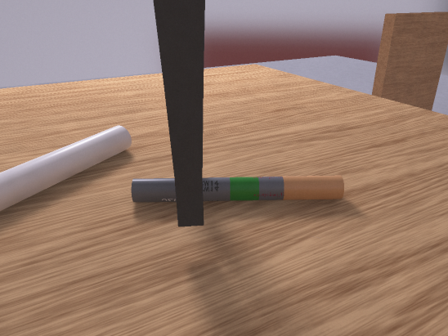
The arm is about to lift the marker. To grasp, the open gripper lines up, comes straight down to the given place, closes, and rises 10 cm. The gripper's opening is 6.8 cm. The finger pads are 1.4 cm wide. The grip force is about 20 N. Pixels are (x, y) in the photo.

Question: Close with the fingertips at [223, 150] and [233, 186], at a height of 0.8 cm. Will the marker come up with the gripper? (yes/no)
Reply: no
